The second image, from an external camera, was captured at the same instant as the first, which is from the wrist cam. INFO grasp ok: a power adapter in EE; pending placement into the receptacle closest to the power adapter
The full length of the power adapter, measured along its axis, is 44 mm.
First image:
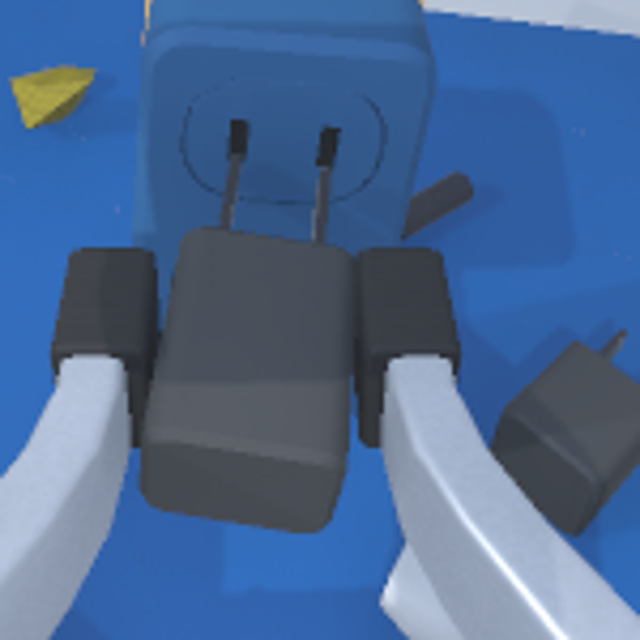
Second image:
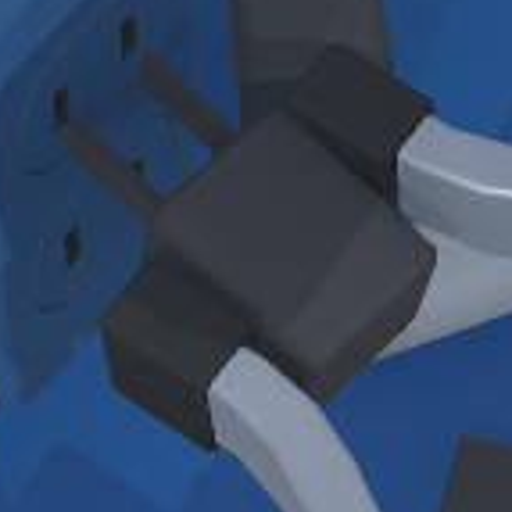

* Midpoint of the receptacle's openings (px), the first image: (283, 144)
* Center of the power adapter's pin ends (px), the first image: (279, 173)
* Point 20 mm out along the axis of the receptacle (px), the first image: (287, 251)
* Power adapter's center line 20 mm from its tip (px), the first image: (263, 298)
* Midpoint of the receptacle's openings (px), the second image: (95, 71)
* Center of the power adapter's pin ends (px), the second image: (105, 97)
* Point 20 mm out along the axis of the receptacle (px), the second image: (228, 155)
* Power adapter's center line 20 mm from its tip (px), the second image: (224, 207)
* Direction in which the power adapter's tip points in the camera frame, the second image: [-0.73, -0.62, 0.27]
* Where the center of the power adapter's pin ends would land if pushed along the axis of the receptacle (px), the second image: (96, 92)
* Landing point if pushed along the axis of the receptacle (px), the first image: (279, 166)
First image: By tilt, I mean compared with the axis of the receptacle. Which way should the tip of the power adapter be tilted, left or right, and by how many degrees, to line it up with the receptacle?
Left, 7 degrees
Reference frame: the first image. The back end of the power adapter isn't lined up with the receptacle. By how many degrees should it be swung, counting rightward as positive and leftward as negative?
+7°
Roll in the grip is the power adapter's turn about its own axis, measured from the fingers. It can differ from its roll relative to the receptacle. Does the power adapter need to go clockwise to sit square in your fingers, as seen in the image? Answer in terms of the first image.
No
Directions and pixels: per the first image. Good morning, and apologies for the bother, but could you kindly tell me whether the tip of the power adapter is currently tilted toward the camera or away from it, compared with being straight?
Toward
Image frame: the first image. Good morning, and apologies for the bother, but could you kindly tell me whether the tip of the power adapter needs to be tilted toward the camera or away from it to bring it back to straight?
Away
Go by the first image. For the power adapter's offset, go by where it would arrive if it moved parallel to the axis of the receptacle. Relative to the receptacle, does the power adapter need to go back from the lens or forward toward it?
Forward toward the lens, 4.2 mm.
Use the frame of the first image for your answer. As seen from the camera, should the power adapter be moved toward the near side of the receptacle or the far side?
near
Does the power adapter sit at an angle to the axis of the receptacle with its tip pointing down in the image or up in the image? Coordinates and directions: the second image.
Up
